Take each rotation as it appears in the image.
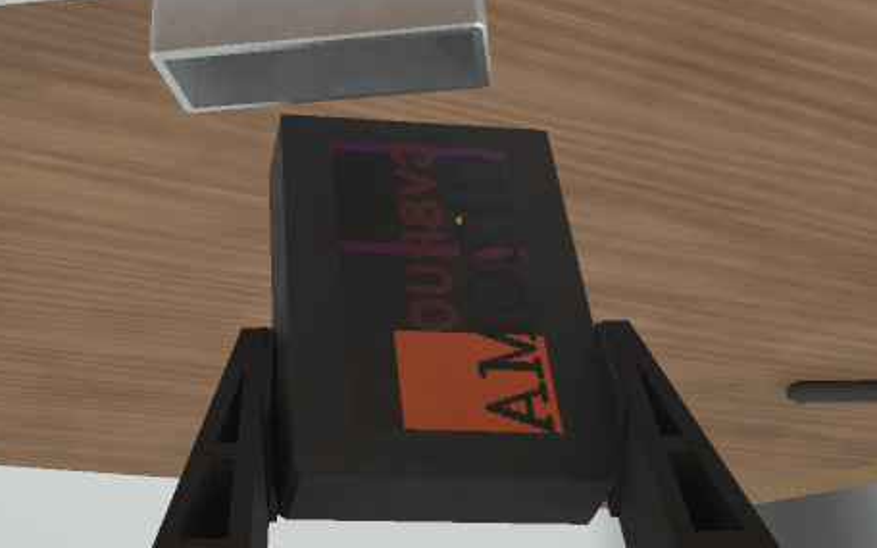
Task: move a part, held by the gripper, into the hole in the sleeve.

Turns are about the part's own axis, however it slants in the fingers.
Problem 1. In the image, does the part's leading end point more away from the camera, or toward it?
away
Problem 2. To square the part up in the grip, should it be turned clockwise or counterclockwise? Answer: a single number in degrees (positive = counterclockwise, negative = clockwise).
11
